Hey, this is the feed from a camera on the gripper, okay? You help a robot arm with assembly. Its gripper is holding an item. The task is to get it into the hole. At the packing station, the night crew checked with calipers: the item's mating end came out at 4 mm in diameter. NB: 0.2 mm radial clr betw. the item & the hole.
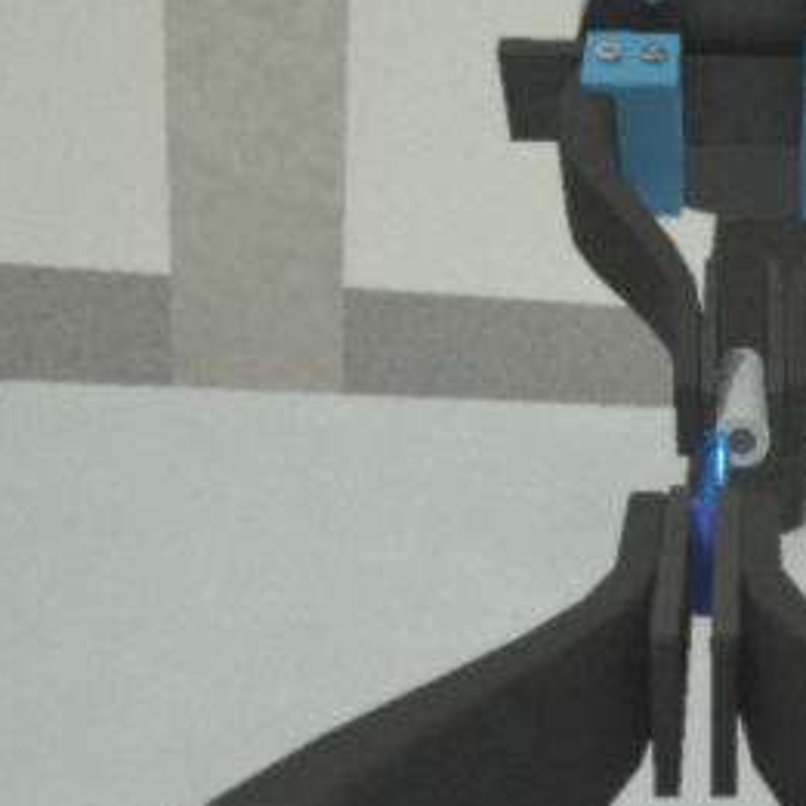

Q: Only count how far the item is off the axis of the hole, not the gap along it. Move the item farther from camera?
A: Yes
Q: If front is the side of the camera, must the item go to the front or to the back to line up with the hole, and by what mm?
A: To the back, 6.9 mm.
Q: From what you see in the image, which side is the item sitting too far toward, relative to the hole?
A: The left
